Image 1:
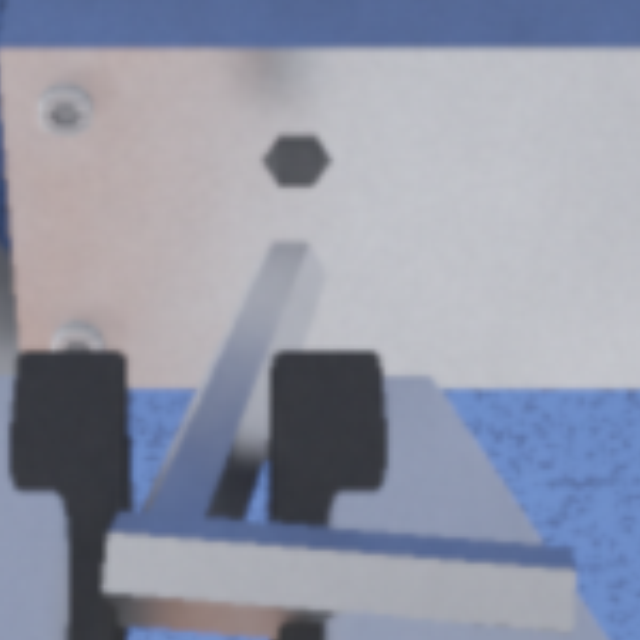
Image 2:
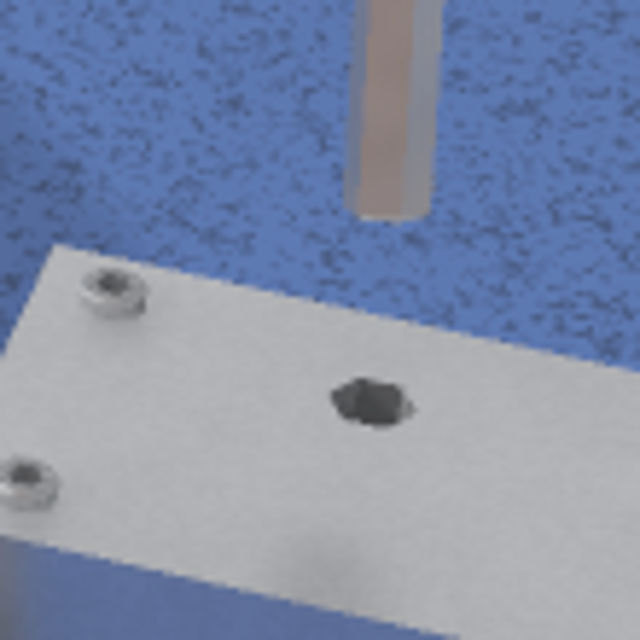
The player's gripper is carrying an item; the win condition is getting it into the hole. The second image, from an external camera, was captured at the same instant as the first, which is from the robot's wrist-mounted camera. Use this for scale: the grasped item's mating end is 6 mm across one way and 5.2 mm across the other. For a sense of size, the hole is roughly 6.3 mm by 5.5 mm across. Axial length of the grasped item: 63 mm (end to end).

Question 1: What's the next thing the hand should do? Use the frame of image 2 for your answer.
Swing the item's back end 6° to the right and 20° toward the viewer, pivoting on its leading end. Move the item 1.1 mm to the right and 0.8 mm away from the viewer. Then push it straight in.
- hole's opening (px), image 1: (296, 160)
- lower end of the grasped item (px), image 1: (290, 271)
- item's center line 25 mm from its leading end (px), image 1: (252, 367)
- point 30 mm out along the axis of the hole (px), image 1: (310, 371)
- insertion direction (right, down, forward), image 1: [0.00, -0.60, 0.80]
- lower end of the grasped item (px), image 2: (386, 215)
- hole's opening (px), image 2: (372, 403)
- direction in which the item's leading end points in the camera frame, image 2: [-0.02, 0.93, 0.38]
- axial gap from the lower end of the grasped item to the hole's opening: 15.5 mm
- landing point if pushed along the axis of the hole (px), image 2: (355, 407)
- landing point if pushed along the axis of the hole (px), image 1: (285, 169)
